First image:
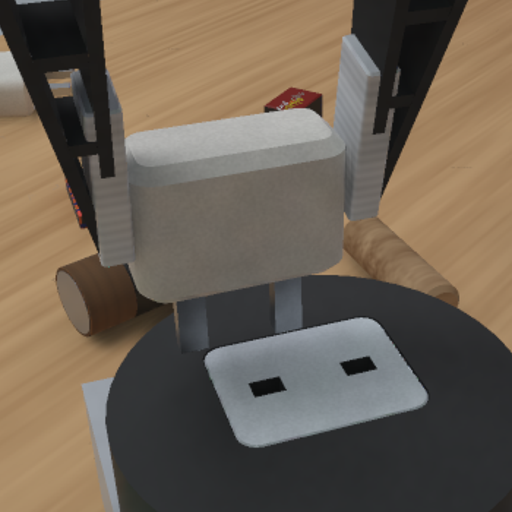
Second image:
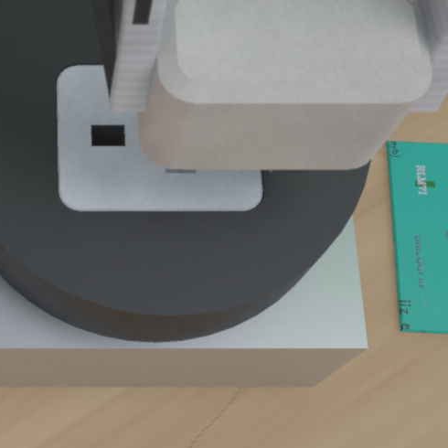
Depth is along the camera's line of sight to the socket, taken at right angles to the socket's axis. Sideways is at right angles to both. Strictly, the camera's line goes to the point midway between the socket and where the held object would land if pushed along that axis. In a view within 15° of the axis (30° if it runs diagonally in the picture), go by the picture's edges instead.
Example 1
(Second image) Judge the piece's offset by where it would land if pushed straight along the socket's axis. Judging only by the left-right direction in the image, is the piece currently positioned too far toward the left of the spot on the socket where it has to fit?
No

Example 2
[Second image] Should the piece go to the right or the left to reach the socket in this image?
The left

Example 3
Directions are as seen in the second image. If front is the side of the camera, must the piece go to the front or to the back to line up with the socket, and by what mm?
To the back, 4.2 mm.

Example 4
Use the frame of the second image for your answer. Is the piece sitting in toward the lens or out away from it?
in

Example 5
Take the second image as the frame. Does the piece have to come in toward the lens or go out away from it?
out
